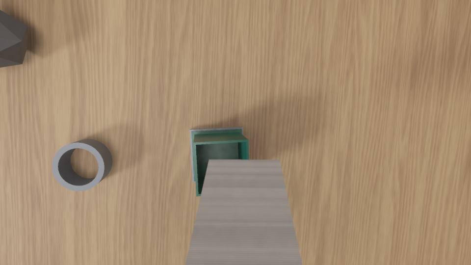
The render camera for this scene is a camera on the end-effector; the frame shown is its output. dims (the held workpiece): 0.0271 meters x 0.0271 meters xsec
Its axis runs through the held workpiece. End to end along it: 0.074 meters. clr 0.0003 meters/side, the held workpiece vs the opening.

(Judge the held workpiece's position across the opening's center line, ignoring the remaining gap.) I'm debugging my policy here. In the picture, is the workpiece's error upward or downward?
Upward

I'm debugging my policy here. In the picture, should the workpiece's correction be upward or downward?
Downward

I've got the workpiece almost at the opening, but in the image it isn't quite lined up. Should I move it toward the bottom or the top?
bottom

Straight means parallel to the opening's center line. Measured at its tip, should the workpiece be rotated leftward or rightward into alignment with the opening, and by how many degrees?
Leftward, 8.3°

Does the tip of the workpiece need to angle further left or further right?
Further left

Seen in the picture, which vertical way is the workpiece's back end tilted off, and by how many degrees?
Down, 18.1°

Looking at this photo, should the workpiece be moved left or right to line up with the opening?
It should be moved left.

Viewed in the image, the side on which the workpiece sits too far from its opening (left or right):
Right
